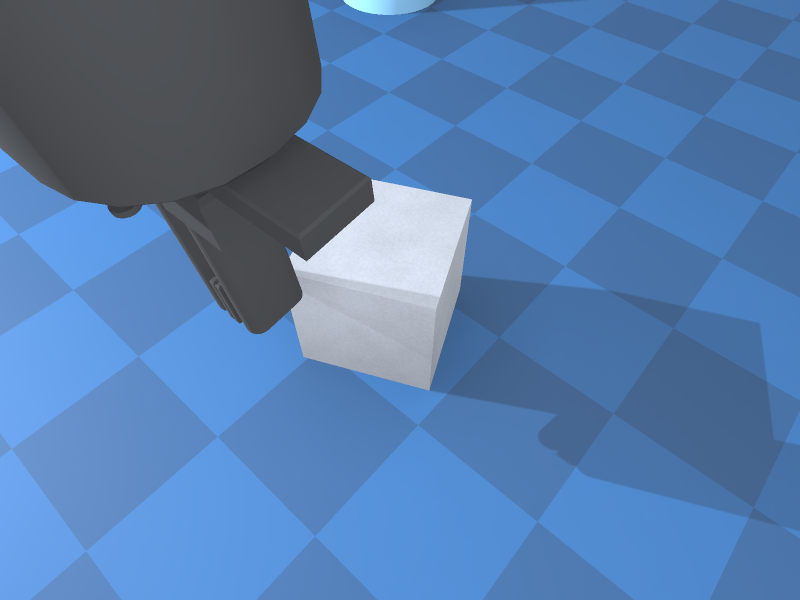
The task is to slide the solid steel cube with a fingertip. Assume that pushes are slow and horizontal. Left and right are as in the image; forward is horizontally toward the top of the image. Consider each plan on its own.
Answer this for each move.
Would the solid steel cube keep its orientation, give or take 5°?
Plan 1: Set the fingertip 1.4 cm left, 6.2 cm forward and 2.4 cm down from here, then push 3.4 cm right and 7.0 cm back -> No.
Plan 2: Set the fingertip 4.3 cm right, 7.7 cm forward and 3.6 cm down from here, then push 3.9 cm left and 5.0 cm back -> No.
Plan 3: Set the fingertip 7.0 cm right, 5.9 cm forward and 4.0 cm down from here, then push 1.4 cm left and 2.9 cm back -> No.
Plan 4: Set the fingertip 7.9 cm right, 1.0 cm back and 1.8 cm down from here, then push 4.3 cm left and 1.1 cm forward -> No.
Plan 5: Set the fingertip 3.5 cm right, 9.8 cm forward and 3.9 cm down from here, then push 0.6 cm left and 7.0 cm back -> No.
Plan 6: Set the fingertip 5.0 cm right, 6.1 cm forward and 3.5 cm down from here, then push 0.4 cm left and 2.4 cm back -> No.
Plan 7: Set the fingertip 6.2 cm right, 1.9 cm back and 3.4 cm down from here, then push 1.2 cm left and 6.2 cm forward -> No.
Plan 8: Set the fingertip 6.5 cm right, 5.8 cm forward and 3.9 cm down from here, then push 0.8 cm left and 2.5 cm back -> No.
